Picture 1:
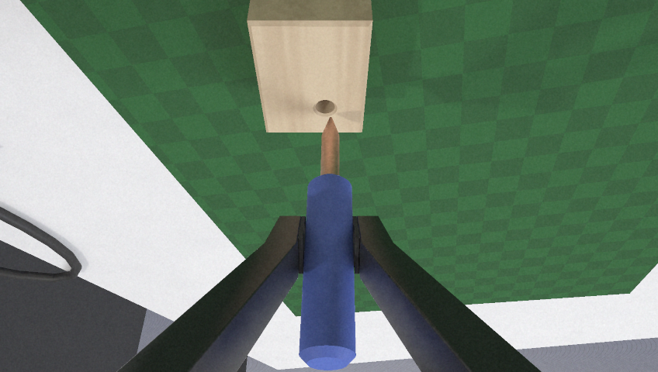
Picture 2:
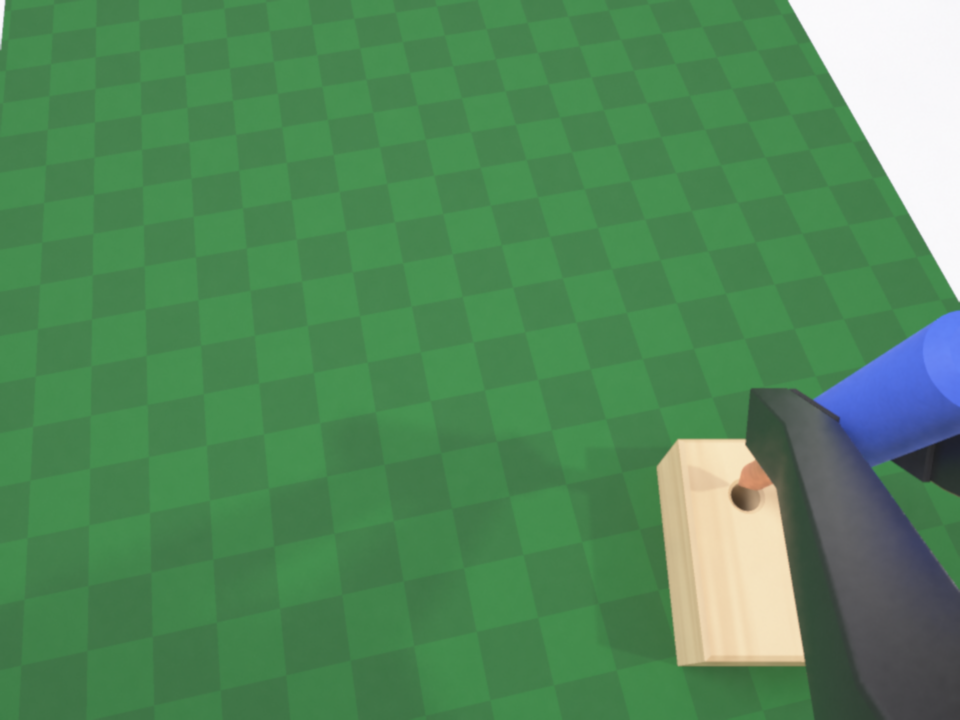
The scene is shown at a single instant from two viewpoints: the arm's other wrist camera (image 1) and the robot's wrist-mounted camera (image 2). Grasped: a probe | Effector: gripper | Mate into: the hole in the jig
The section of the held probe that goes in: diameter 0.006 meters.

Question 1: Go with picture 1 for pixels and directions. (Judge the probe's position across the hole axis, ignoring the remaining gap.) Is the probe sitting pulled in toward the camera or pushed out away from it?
Pushed out away from the camera, 2.1 mm.

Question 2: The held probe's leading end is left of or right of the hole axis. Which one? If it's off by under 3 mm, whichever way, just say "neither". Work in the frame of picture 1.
neither

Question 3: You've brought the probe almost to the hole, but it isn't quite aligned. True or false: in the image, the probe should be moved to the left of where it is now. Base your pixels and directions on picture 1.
True

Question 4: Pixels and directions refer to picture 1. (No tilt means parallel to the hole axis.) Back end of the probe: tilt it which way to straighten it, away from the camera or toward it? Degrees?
Away from the camera, 5°

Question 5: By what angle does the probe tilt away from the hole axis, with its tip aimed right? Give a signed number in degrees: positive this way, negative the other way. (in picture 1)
1

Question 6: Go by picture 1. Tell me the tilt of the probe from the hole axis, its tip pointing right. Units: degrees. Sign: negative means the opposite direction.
1
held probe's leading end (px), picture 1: [330, 117]
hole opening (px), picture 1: [325, 108]
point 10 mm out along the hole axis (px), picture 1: [325, 130]
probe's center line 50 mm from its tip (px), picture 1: [329, 239]
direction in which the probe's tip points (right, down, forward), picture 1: [0.01, -0.78, 0.63]
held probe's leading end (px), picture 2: [740, 483]
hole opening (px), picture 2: [746, 495]
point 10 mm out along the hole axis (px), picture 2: [762, 484]
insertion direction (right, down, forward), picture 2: [0.00, 0.42, 0.91]
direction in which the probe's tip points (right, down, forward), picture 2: [-0.01, 0.34, 0.94]
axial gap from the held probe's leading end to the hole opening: 2.4 mm
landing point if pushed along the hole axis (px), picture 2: [736, 486]
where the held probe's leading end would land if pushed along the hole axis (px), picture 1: [330, 112]
